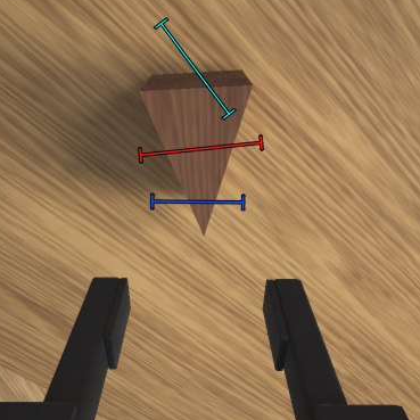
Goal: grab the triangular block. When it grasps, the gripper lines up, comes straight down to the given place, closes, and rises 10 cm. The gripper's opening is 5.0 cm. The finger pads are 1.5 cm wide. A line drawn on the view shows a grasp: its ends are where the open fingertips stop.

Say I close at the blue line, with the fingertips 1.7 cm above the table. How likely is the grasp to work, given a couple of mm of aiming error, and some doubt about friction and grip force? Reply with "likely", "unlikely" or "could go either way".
likely
